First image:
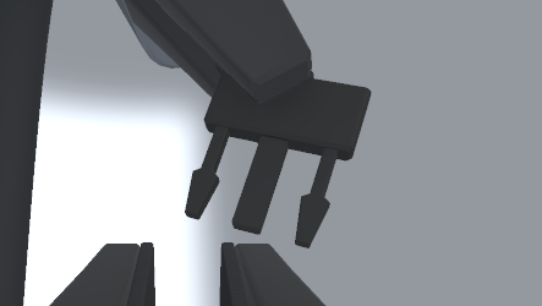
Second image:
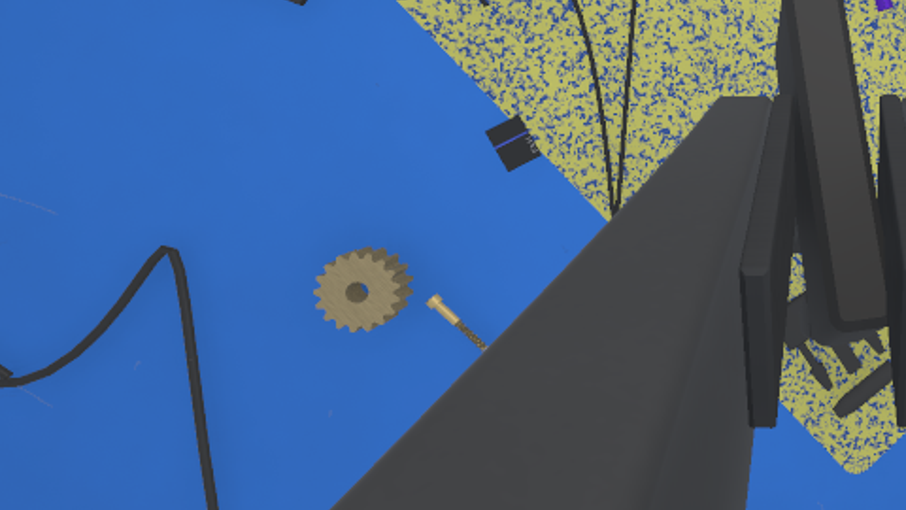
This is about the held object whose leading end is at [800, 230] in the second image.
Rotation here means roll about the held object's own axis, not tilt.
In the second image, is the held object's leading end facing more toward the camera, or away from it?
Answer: away
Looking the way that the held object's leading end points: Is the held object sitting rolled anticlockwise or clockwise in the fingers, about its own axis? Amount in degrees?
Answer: anticlockwise, 9°
